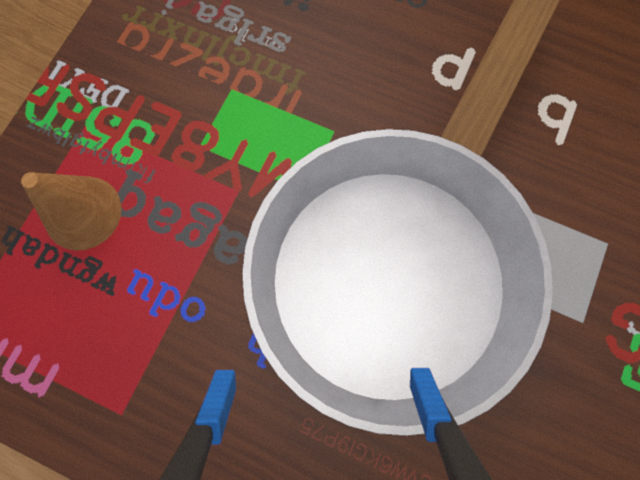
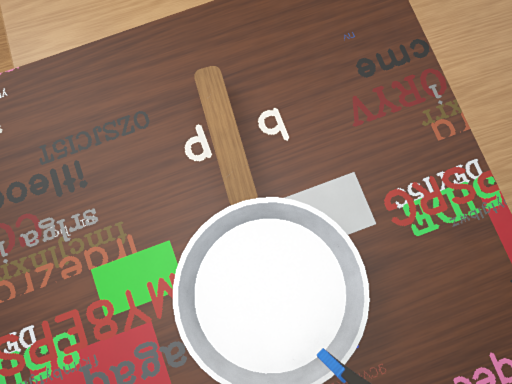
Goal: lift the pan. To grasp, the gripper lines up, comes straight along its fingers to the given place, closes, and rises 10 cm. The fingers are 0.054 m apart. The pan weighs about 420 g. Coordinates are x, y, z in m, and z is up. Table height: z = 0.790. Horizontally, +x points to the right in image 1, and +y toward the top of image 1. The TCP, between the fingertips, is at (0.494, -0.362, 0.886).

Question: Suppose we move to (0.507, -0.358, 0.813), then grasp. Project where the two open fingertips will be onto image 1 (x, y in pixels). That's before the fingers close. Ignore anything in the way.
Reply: (291, 364) and (408, 363)

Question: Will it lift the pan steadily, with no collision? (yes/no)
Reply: no
